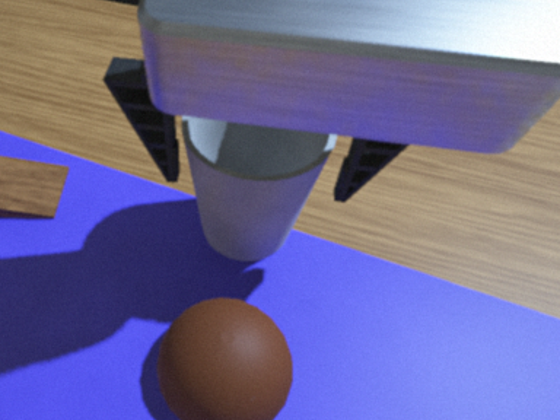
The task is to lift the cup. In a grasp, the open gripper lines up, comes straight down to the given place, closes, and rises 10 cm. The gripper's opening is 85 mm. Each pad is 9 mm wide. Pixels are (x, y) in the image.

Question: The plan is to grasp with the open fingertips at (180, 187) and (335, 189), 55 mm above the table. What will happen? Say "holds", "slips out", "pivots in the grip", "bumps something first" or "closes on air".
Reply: holds
